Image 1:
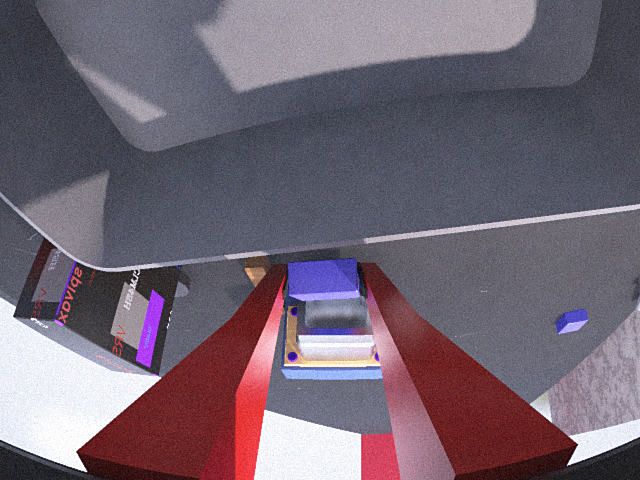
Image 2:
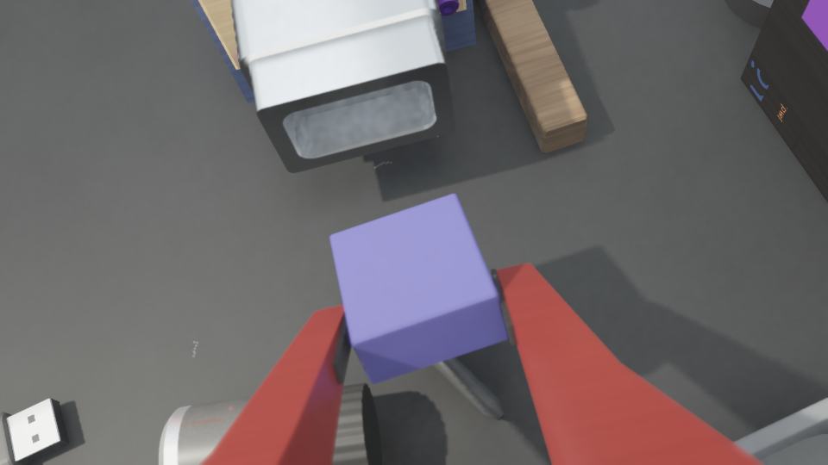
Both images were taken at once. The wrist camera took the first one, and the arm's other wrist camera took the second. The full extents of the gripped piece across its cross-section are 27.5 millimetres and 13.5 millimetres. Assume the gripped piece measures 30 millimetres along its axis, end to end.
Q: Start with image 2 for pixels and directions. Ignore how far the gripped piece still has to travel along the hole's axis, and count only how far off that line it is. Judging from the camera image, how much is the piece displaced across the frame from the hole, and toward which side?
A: 2.5 mm toward the right
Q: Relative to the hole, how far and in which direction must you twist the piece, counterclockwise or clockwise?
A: Twist it 2.0° clockwise.
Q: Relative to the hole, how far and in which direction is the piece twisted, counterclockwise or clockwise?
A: It's twisted 2.0° counterclockwise.
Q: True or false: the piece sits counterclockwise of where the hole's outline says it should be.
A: True.
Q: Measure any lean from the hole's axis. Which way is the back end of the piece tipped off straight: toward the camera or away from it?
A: The back end is tipped toward the camera.
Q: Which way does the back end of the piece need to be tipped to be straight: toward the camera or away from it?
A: The back end needs to be tipped away from the camera.
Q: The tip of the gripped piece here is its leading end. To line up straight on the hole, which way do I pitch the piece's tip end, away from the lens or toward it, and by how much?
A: Toward the lens, 21.4°
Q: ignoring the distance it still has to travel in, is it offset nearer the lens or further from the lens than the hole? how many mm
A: further from the lens, 0.6 mm
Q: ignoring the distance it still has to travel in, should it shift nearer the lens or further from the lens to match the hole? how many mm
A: nearer the lens, 0.6 mm
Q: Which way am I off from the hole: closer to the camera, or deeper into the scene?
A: Deeper into the scene.
